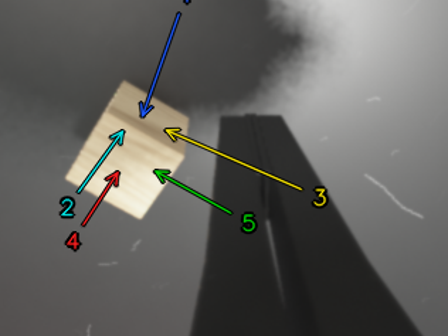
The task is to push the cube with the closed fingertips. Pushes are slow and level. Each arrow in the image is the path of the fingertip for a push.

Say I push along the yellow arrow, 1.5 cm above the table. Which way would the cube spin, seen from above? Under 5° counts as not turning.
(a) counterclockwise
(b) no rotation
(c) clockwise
a

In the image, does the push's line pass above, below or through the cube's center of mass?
Above it

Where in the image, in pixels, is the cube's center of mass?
(131, 146)

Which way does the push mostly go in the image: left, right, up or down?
left
